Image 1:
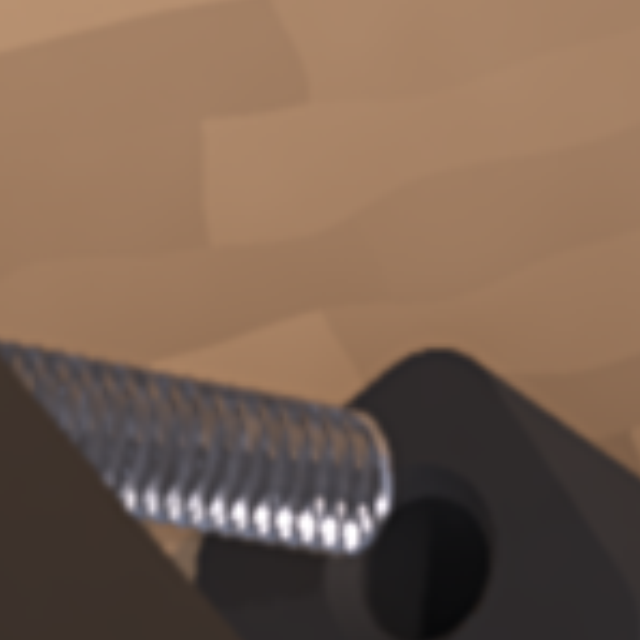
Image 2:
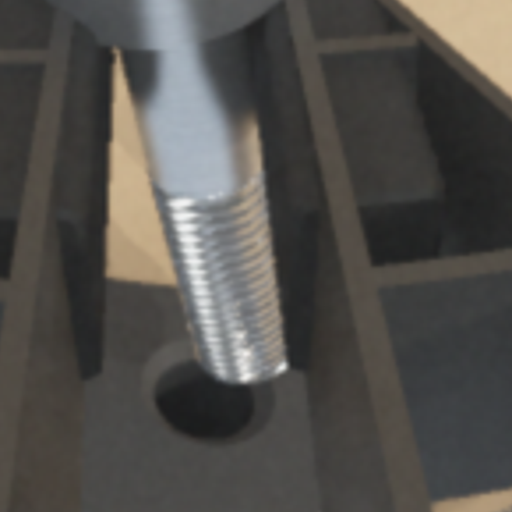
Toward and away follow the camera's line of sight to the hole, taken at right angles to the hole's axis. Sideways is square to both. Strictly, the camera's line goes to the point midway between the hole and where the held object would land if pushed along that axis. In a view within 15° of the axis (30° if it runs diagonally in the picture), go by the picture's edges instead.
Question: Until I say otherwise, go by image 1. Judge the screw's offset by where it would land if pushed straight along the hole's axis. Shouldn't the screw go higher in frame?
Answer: No
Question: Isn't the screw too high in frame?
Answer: Yes
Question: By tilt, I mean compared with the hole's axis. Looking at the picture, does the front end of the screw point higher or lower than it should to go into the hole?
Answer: higher
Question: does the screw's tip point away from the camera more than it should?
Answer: no
